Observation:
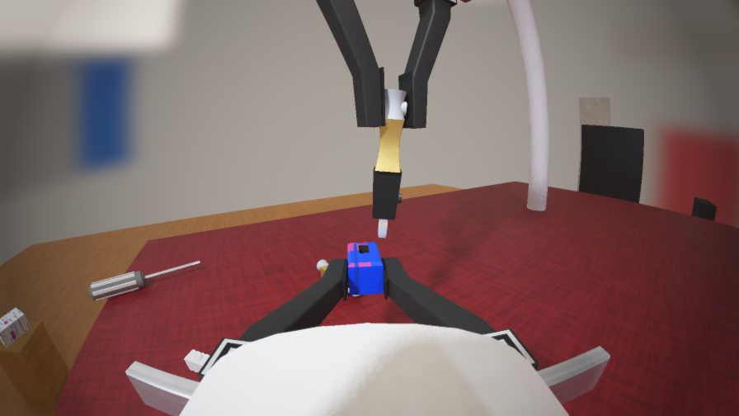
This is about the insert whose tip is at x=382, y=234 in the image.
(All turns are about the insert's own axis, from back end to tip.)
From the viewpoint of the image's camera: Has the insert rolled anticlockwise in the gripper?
no
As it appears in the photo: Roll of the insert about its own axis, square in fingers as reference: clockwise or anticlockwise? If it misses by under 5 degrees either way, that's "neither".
clockwise
